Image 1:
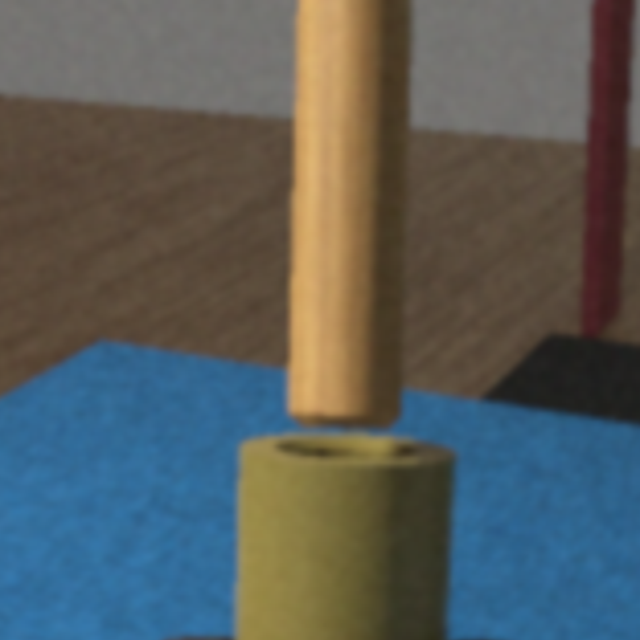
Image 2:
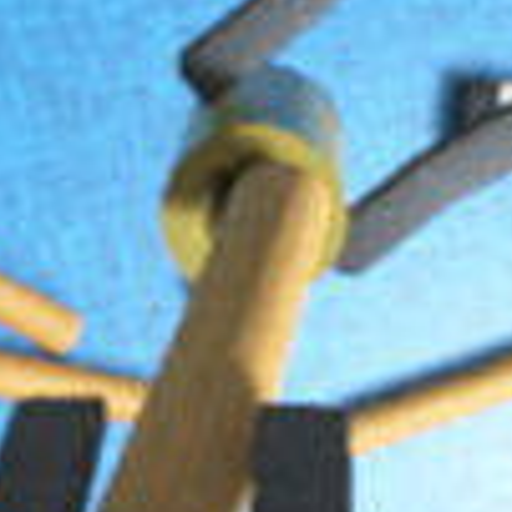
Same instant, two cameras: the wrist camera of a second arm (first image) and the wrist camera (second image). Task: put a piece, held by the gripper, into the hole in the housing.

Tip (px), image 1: (345, 429)
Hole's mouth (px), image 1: (348, 448)
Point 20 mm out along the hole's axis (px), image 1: (354, 247)
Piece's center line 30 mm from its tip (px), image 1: (352, 120)
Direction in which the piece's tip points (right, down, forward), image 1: [-0.03, 1.00, 0.04]
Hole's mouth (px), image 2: (253, 216)
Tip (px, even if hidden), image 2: (282, 201)
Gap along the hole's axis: 3 mm
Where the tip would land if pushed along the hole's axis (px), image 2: (282, 196)
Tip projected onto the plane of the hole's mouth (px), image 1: (344, 454)
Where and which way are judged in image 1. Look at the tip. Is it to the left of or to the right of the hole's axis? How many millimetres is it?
0 mm
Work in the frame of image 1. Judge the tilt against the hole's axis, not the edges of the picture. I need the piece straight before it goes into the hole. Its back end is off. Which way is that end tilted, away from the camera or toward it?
Away from the camera.
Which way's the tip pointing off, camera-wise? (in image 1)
Toward the camera.
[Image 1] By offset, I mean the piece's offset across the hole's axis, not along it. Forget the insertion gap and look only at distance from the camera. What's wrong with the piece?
Too close to the camera.
